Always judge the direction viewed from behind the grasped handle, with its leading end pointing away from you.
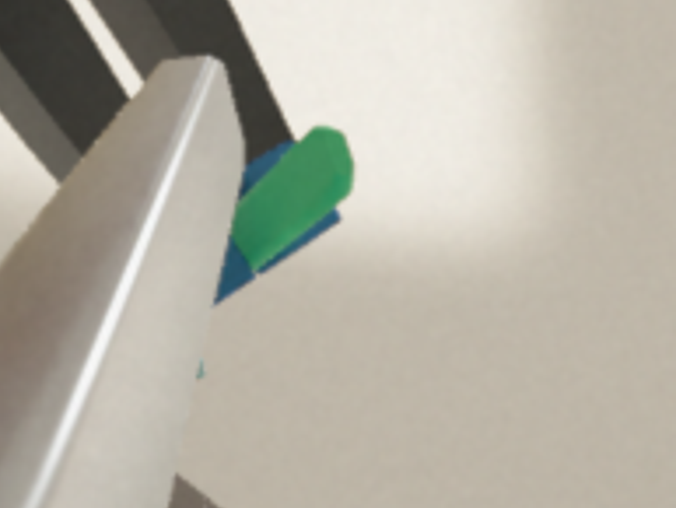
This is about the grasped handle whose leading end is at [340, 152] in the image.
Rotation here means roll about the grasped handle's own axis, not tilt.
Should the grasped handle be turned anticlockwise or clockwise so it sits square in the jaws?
Clockwise
